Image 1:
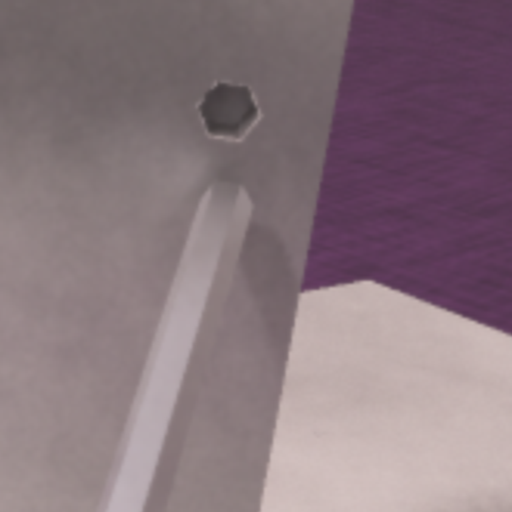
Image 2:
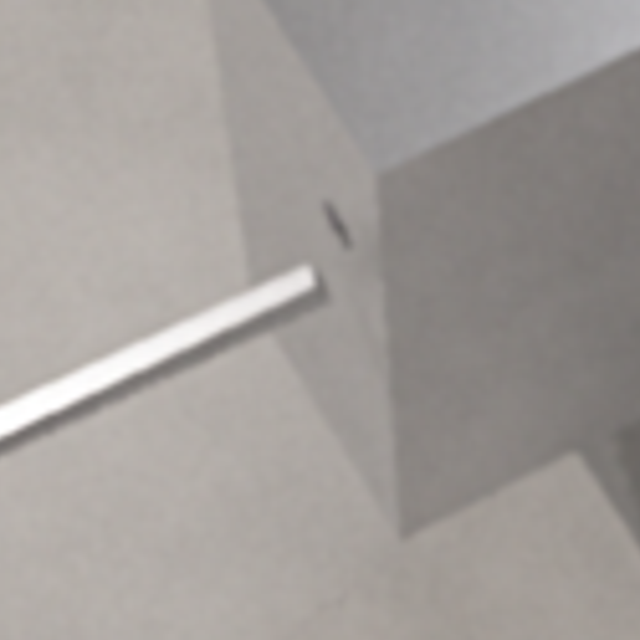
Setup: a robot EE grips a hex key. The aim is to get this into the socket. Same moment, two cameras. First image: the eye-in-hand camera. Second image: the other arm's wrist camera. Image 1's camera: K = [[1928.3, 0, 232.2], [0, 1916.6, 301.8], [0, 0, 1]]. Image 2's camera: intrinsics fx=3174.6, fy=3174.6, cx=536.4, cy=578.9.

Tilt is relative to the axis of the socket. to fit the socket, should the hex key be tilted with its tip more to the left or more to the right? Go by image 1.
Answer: left

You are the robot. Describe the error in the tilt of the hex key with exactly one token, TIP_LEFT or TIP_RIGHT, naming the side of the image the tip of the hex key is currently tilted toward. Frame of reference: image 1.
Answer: TIP_RIGHT

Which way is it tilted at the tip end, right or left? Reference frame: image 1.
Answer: right

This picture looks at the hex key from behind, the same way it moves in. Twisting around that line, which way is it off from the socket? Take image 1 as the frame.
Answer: Counterclockwise.

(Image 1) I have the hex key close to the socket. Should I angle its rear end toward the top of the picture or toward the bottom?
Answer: Top

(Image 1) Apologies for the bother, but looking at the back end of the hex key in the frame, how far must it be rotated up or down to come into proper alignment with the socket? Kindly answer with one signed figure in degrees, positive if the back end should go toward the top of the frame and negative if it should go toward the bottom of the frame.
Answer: +15.5°

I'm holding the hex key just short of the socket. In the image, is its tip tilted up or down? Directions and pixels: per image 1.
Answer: Up

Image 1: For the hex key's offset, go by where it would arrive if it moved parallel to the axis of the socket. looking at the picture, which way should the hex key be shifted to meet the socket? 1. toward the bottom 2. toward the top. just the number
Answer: 2

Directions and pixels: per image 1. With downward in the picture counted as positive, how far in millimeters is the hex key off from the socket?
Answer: +7 mm
